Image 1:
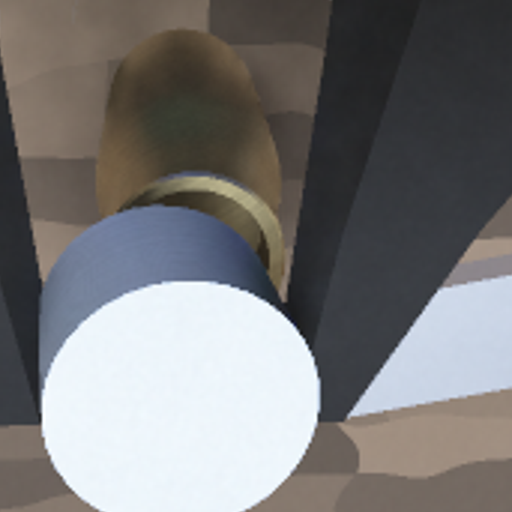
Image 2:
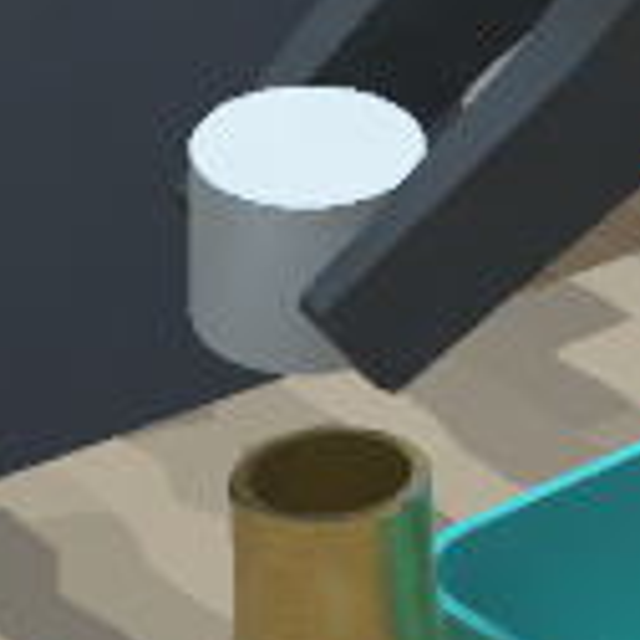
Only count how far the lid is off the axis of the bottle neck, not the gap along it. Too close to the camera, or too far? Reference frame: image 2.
Too far.
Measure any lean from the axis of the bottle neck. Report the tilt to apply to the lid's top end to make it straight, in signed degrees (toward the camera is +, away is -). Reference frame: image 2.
-5.8°
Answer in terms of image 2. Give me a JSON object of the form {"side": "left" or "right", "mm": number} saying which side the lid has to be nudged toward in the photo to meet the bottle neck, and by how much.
{"side": "right", "mm": 2}
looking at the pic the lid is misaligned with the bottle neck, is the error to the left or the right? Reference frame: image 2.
to the left
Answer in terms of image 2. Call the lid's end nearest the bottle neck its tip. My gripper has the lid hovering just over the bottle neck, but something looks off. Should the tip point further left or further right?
Further right.
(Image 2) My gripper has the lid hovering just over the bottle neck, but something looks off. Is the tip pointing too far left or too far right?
Too far left.
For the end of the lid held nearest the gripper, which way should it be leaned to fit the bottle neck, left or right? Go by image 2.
left
